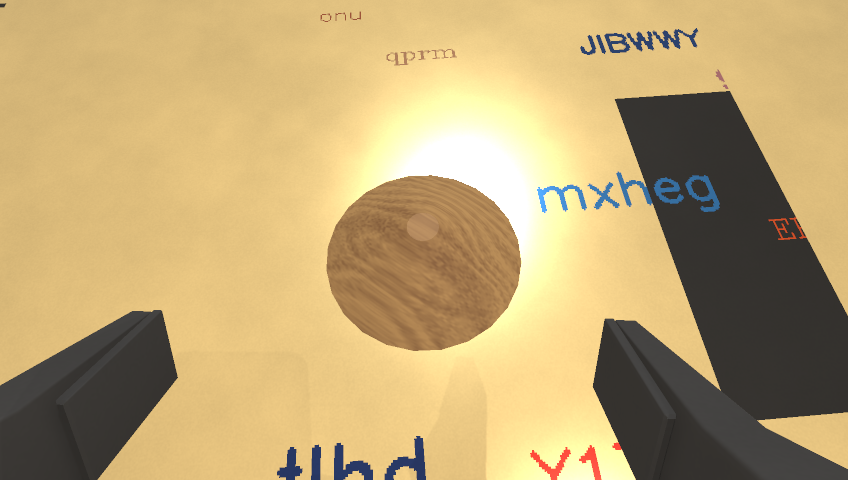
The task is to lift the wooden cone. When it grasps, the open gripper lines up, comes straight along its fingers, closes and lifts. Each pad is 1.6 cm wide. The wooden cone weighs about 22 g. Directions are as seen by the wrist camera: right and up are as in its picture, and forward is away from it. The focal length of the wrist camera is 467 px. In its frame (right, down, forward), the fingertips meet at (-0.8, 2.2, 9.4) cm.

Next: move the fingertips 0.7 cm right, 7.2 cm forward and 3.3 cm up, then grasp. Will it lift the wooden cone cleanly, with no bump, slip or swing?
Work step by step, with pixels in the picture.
Open fingertips: (298, 205) and (540, 209)
Their height above the table: 2.0 cm
Way in: clear.
The fingers overlap it by 1.2 cm from their tips.
They meet a corner or a slope.
That's too steep for friction to hold.
Answer: No

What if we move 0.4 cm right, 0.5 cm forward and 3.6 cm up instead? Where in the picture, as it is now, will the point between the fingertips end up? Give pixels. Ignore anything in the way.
(405, 174)

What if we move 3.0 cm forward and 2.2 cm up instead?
(392, 241)

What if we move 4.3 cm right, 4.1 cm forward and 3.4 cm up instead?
(544, 198)

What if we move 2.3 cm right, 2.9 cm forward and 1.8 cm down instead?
(478, 389)

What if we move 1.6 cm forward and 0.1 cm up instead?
(388, 328)

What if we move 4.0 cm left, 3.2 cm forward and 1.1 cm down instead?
(243, 362)

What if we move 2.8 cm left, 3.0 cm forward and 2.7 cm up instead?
(285, 219)
